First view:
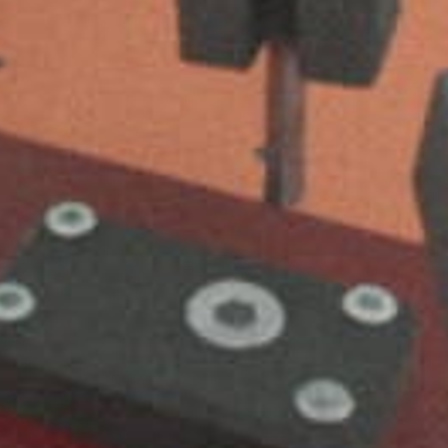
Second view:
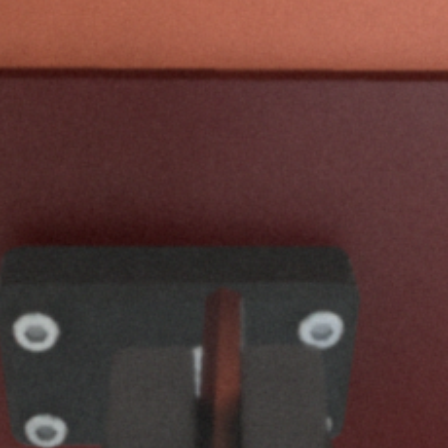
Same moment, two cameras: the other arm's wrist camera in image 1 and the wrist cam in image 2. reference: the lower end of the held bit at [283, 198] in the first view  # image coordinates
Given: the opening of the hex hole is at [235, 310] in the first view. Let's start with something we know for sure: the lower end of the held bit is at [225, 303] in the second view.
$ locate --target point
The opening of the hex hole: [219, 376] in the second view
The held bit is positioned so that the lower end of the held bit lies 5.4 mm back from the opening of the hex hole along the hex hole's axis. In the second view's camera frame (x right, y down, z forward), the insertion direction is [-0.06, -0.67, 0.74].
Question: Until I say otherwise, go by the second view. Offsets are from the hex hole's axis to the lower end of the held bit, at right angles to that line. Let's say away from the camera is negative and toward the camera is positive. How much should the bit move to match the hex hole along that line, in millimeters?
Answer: -16 mm
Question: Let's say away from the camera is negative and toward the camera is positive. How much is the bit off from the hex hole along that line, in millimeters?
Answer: +16 mm
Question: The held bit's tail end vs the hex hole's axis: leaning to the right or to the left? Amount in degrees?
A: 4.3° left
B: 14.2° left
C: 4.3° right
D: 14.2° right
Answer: A
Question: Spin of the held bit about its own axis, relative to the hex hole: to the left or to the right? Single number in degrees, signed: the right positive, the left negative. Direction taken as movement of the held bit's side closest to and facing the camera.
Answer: 18.4
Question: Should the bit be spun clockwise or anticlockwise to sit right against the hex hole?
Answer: anticlockwise
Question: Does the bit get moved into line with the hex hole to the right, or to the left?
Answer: left
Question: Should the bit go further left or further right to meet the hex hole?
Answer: left
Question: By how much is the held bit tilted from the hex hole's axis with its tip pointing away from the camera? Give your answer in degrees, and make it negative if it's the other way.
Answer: 3.3
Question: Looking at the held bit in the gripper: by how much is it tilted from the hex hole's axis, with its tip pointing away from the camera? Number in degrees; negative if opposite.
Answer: 3.3
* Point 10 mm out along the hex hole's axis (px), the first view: [241, 244]
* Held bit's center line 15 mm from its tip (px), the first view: [286, 90]
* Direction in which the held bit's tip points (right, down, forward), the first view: [0.07, 0.82, 0.56]
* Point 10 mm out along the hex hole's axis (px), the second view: [223, 422]
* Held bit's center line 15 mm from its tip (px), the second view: [222, 370]
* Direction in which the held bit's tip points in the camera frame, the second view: [0.02, -0.63, 0.78]
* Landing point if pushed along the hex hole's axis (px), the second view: [222, 280]
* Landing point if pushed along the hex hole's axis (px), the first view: [280, 233]
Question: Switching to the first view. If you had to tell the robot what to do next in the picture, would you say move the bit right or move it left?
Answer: I'd say move it left.
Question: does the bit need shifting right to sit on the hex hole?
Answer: no
